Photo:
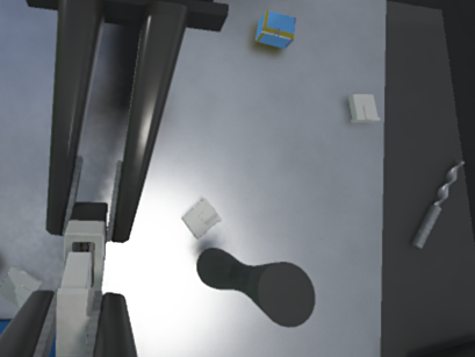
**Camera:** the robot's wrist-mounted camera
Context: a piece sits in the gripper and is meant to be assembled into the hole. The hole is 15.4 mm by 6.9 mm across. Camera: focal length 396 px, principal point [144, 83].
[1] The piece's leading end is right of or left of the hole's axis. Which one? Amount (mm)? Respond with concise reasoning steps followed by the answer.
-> Leading end at [79, 276], hole at [82, 265]
Gap along the axis ≈ 7.9 mm
Pushed straight in, it lands at [82, 260]
Its miss has a component of 1.1 px left
Scale that way ≈ 3.32 px/mm
Offset = 1.1 / 3.32 = 0.3 mm
=> 0.3 mm left

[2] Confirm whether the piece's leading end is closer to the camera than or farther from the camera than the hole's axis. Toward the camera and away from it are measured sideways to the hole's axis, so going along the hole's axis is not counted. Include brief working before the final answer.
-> Leading end at [79, 276], hole at [82, 265]
Gap along the axis ≈ 7.9 mm
Pushed straight in, it lands at [82, 260]
Its miss has a component of 5.3 px closer to the camera
Scale that way ≈ 3.12 px/mm
Offset = 5.3 / 3.12 = 1.7 mm
=> Closer

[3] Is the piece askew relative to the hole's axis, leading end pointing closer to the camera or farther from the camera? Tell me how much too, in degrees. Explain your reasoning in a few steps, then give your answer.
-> Leading end at [79, 276]
10 mm back along its center line: [75, 300]
If it were straight, that would be at [74, 299]
The difference has a component of 1.0 px farther from the camera
At about 3.63 px/mm, that's 1.0 / 3.63 = 0.3 mm
Its rear end leans asin(0.3 / 10) = 2° that way, so its leading end points closer to the camera
=> 2° closer

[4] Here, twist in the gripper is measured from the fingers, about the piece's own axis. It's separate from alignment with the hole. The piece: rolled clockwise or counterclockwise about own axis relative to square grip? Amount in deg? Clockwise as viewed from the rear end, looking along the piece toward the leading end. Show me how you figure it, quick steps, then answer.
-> Across its leading end, its midline runs from [68, 276] to [91, 276]
Square in the fingers, that would run from [68, 276] to [91, 276]
So it's rolled about 0°
=> 0°

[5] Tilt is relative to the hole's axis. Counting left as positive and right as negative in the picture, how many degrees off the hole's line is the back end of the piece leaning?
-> -2°

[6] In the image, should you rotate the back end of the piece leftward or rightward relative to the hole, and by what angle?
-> Leftward, 2°

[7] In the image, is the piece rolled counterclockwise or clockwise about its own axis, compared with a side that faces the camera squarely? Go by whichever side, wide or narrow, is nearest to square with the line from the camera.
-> Counterclockwise

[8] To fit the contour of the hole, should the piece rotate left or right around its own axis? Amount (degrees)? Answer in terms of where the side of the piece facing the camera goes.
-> 0°

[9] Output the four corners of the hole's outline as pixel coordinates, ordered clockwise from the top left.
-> [72, 241], [95, 242], [93, 289], [70, 289]

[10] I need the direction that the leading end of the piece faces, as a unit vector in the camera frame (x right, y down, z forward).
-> [-0.06, -0.15, 0.99]

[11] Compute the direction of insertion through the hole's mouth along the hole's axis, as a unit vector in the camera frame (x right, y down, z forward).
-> [-0.03, -0.12, 0.99]

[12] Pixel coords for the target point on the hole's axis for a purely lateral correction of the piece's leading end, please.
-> [79, 281]

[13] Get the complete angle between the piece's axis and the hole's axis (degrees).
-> 2
